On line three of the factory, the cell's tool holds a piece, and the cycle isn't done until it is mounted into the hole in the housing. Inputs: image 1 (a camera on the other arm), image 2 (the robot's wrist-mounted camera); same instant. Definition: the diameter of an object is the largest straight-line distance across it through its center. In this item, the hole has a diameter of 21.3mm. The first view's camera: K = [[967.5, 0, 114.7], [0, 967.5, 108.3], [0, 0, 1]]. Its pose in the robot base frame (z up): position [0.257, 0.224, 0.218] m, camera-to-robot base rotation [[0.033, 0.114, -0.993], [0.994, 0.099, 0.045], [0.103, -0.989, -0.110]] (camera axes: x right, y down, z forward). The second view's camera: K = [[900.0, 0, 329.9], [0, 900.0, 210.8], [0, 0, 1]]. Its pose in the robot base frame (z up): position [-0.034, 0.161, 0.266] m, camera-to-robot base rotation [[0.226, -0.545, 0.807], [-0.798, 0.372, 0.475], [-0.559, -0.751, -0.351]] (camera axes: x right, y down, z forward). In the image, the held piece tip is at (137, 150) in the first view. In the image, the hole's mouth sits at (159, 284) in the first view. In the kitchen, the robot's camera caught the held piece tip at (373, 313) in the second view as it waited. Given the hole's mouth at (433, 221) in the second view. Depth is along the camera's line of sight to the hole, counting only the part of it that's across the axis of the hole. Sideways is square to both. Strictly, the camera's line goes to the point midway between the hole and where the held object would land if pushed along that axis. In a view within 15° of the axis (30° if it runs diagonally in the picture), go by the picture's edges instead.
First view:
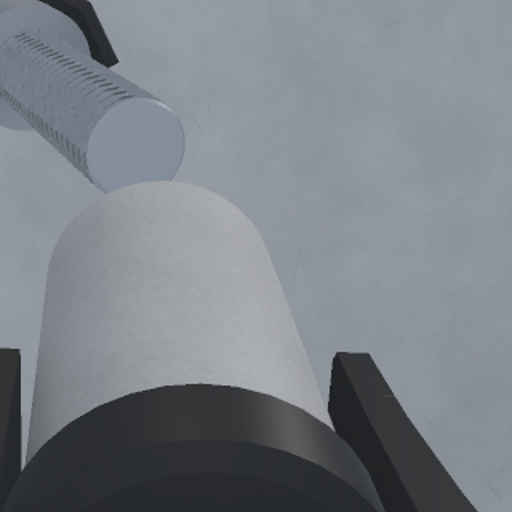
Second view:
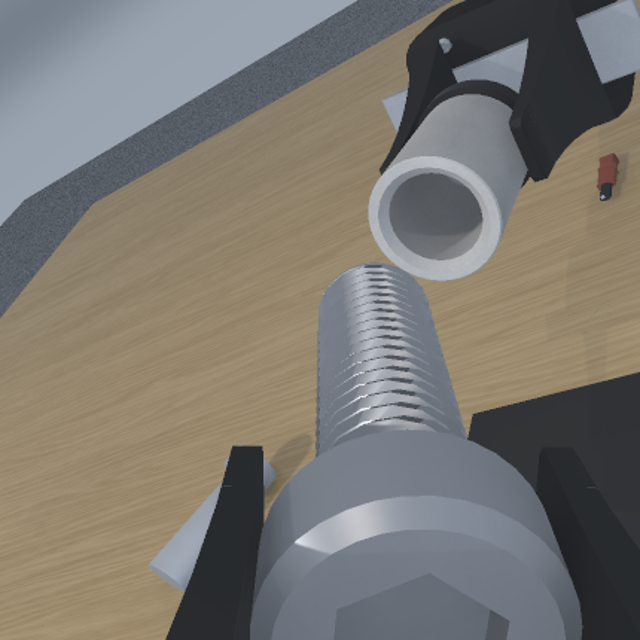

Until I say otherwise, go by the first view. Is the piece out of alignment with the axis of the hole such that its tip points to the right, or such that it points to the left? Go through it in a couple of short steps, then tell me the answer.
Tip at (137, 150)
50 mm back along its center line: (51, 84)
If it were straight, that would be at (130, 76)
The difference has a component of 78.4 px to the left
At about 4.41 px/mm, that's 78.4 / 4.41 = 17.8 mm
Its rear end leans asin(17.8 / 50) = 21° that way, so its tip points to the right
Answer: Right
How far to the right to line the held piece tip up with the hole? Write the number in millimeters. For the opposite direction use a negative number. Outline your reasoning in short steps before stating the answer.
Tip at (137, 150), hole at (159, 284)
Gap along the axis ≈ 46.3 mm
Pushed straight in, it lands at (150, 267)
Its miss has a component of 7.1 px to the left
Scale that way ≈ 7.47 px/mm
Offset = 7.1 / 7.47 = 1.0 mm
Answer: +1.0
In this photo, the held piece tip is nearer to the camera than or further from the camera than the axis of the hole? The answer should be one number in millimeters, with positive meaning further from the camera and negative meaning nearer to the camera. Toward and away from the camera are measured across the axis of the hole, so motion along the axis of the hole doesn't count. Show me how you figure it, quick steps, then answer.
The first view: tip at (137, 150), hole at (159, 284)
The second view: tip at (373, 313), hole at (433, 221)
Let g be the gap along the axis, d the offset away from the first view's camera, and s the offset to the right in the first view
s ≈ -1.0 mm
In the first view it looks 23.9 mm out along the axis: 0.47 g - 0.88 d - 0.01 s = 23.9
In the second view it looks 19.2 mm out along the axis: 0.46 g + 0.64 d + 0.61 s = 19.2
Solving: g = 46.4 mm, d = -2.4 mm
Answer: -2.4
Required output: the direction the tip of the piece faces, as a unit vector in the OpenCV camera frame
[0.37, 0.26, -0.89]
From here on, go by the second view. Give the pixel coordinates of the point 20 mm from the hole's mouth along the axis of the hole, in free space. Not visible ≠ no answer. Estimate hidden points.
(410, 261)
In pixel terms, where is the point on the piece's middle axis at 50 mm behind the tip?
(394, 474)
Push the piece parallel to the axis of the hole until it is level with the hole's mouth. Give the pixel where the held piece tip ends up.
(433, 209)
